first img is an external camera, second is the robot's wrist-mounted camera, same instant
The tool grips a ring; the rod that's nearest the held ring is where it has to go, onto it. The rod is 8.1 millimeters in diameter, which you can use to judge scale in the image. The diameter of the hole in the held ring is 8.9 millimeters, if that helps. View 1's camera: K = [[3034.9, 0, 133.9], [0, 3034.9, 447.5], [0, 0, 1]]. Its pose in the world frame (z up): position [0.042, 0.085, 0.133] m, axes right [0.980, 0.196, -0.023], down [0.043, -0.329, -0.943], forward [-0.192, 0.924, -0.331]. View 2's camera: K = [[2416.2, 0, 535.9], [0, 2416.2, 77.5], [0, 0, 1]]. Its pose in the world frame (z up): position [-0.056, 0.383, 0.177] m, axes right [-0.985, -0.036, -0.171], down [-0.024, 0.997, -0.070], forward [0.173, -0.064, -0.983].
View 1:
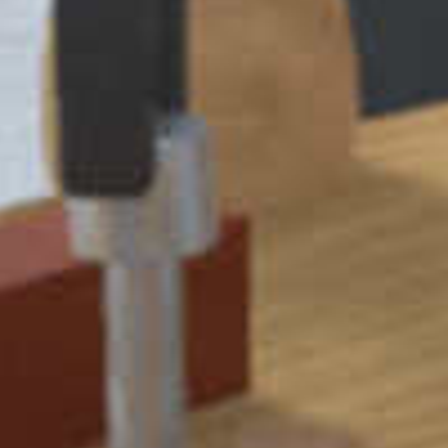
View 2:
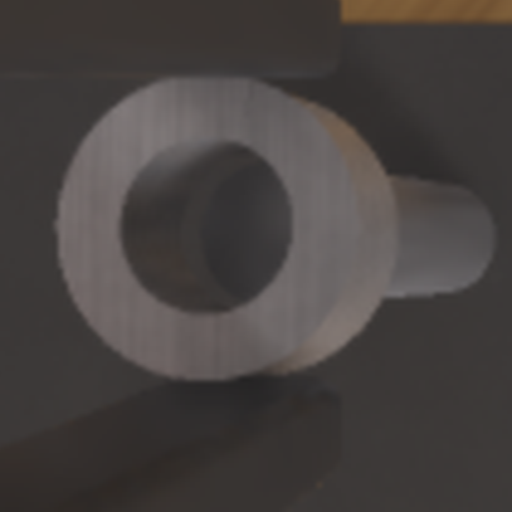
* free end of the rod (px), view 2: (271, 234)
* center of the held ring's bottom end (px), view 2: (260, 233)
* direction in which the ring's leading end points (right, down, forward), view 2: [0.12, 0.10, 0.99]
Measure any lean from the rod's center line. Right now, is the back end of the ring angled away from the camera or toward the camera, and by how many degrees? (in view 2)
Toward the camera, 3.0 degrees
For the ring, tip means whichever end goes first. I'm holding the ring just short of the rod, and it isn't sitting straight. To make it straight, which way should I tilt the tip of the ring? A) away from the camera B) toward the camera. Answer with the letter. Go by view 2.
B
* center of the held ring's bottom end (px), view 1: (145, 242)
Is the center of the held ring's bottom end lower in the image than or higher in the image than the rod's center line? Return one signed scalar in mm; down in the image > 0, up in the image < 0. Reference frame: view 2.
0.0
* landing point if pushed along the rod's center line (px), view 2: (266, 233)
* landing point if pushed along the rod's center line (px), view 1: (145, 253)
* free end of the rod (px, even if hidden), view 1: (143, 253)
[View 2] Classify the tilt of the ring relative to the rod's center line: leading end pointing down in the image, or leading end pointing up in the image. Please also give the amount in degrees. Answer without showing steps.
down, 1.7 degrees
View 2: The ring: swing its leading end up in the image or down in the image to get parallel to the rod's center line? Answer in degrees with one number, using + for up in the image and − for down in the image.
1.7
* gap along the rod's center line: 1.1 mm
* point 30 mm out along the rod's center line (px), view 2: (76, 229)
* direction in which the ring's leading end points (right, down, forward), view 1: [0.08, 0.93, 0.35]
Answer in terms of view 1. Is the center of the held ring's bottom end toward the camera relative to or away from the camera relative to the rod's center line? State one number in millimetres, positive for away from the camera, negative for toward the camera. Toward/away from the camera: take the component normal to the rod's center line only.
0.0
